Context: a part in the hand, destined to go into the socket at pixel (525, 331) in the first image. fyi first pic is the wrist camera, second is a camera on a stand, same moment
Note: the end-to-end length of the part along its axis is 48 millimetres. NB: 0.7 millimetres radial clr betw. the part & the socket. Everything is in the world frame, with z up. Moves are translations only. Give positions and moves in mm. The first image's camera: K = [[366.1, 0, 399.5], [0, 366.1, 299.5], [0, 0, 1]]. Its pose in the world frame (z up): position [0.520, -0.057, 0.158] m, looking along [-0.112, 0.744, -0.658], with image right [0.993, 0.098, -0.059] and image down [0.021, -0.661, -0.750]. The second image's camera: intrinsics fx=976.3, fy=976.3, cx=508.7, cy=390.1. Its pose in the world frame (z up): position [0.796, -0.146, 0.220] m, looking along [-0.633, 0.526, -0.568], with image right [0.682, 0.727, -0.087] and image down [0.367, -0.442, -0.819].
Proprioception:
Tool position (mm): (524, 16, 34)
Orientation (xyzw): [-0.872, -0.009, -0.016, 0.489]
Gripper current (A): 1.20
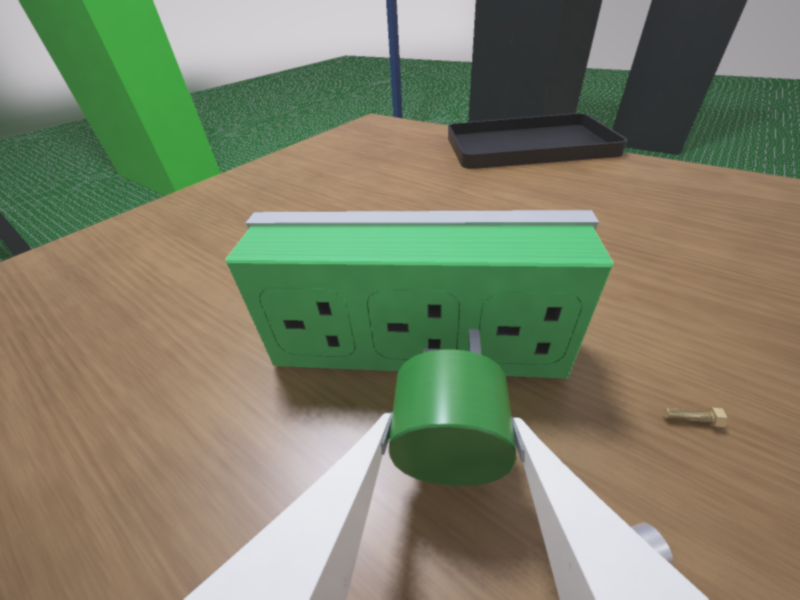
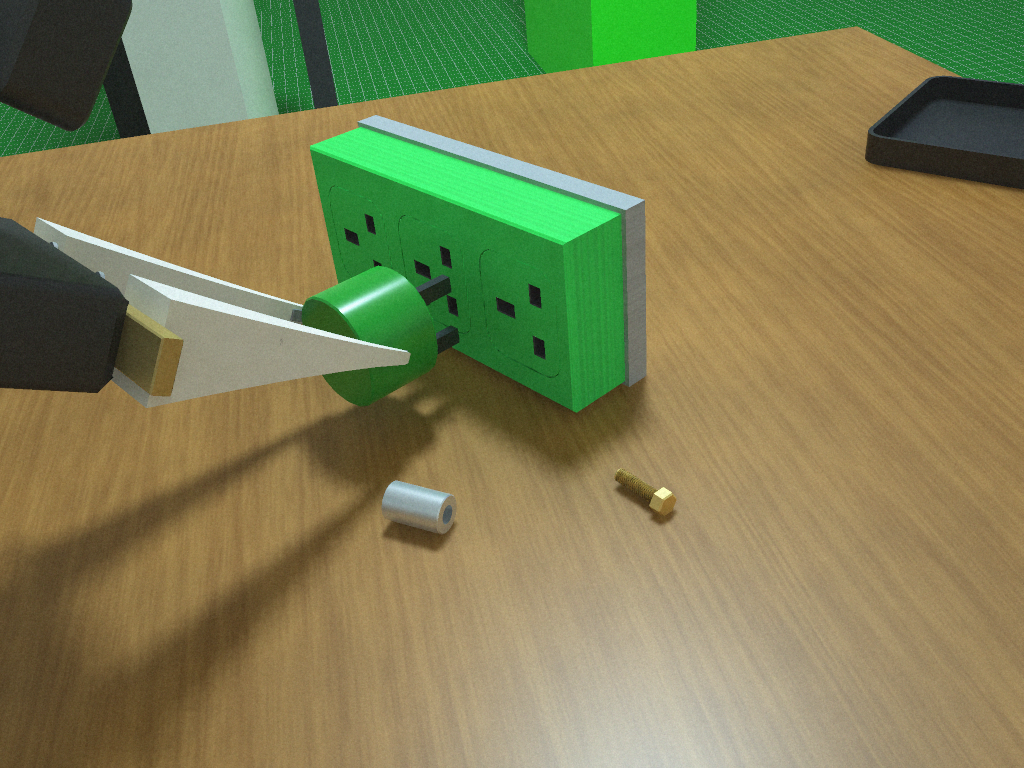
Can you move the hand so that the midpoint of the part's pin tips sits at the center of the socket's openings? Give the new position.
(557, 29, 35)
